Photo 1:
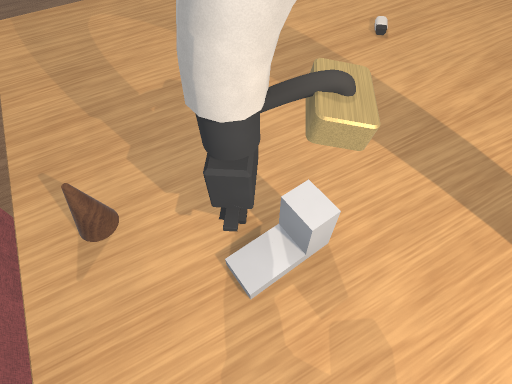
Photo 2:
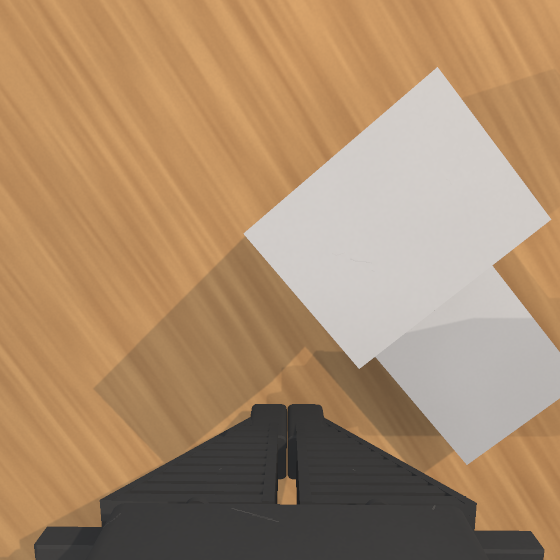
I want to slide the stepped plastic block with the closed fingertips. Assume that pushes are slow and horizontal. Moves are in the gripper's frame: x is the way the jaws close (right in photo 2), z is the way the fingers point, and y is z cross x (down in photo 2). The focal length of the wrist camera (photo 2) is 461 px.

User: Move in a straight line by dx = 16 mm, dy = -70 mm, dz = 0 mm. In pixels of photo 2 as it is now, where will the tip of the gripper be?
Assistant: [339, 204]

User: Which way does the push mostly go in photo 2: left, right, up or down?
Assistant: up

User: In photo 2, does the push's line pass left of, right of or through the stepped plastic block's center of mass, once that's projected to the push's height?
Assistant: Left of it

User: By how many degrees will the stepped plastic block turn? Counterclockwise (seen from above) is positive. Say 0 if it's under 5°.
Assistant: -18
